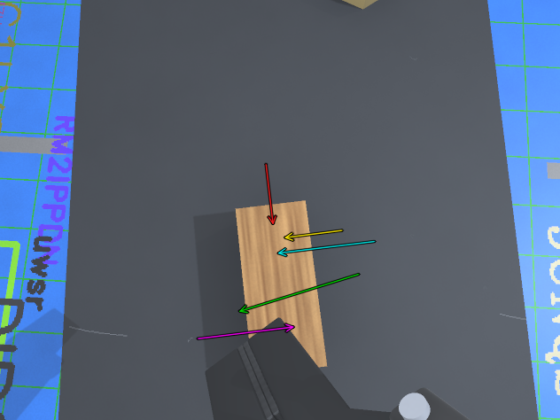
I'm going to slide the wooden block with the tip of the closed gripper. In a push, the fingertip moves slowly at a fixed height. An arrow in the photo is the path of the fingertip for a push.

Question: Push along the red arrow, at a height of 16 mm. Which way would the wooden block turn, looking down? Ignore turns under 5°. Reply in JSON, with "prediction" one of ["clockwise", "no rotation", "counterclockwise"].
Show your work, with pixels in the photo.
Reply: The push goes from (265, 164) to (272, 223).
In the photo, it goes mostly down.
The center of mass is at (280, 285).
The push's line passes through the center of mass.
Pushing down, through the center of mass, slides it with almost no turn.
Answer: {"prediction": "no rotation"}
